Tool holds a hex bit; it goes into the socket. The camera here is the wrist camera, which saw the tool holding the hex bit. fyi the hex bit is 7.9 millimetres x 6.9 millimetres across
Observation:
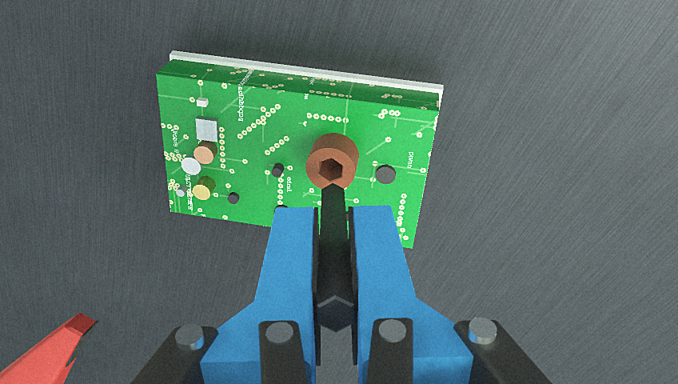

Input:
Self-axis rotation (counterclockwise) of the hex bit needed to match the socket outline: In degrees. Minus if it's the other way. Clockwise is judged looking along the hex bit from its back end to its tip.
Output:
-7

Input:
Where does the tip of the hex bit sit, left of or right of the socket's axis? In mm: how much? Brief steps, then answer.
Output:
Tip at (332, 194), socket at (330, 170)
Gap along the axis ≈ 12.1 mm
Pushed straight in, it lands at (338, 174)
Its miss has a component of 9.2 px right
Scale that way ≈ 3.09 px/mm
Offset = 9.2 / 3.09 = 3.0 mm
Answer: right, 3.0 mm

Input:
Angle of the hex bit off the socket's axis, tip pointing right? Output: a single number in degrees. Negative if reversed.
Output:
-5

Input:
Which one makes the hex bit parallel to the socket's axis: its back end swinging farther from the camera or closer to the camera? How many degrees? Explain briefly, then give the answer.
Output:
If it were straight, the hex bit would be seen about 34° from end-on
It's seen about 18° from end-on
Its back end leans 34 - 18 = 16° closer to the camera, so its tip points farther from the camera
Answer: farther, 16°
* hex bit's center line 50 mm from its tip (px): (334, 265)
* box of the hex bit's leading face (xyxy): [323, 184, 342, 204]
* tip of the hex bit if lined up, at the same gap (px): (324, 190)
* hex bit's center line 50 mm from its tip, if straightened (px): (300, 311)
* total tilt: 18°
